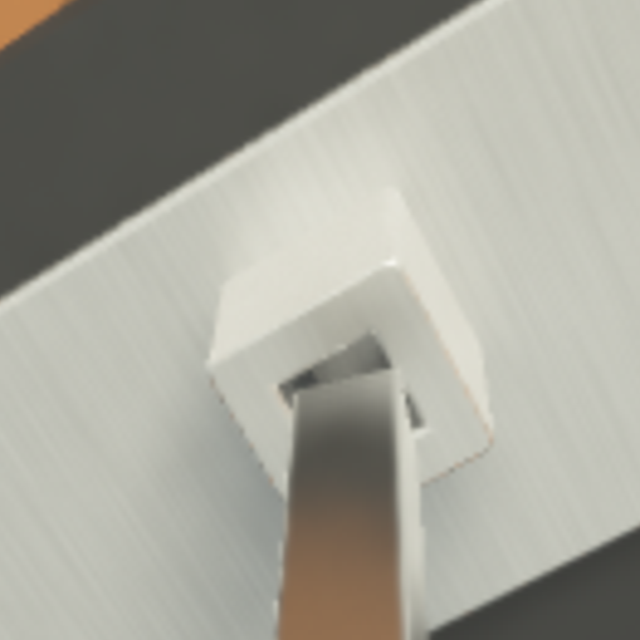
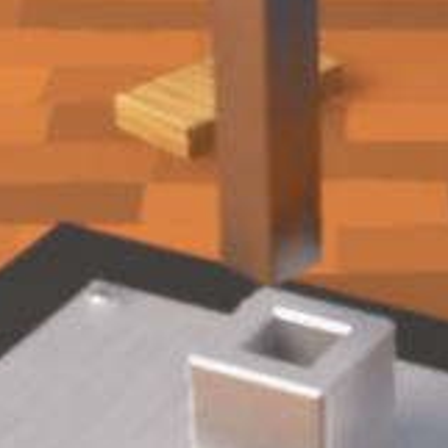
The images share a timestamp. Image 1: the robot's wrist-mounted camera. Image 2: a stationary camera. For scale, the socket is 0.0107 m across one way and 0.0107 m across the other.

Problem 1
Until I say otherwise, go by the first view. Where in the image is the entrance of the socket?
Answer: (350, 408)
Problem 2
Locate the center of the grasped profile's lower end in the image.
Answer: (355, 431)
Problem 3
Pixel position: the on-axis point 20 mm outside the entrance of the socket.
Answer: (349, 490)
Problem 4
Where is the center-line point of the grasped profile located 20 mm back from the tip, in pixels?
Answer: (355, 521)
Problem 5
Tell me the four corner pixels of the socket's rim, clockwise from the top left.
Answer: (276, 388), (373, 333), (424, 427), (329, 479)
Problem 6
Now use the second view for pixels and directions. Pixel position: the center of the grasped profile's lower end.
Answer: (271, 261)
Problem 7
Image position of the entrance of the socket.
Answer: (292, 338)
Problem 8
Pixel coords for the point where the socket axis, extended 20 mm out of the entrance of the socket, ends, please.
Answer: (289, 209)
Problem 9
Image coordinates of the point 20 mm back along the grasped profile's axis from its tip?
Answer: (268, 126)
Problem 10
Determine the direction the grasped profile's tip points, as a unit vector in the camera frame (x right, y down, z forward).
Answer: [-0.01, 0.86, 0.52]
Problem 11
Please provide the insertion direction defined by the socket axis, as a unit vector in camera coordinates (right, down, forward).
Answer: [-0.01, 0.86, 0.52]
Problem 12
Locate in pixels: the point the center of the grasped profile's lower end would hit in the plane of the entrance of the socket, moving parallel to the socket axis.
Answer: (274, 342)
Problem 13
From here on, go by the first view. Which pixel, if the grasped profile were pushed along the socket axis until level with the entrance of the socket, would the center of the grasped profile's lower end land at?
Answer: (356, 382)
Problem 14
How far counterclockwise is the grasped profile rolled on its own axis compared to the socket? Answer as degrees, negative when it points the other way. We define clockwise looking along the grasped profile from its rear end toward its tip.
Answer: -17
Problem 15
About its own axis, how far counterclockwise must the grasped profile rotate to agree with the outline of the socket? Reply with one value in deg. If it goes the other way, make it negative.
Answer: 17
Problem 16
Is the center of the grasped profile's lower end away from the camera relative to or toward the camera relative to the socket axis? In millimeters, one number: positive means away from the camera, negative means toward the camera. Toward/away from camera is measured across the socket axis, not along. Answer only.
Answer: -2.6
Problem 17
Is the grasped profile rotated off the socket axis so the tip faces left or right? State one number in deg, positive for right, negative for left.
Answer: 0
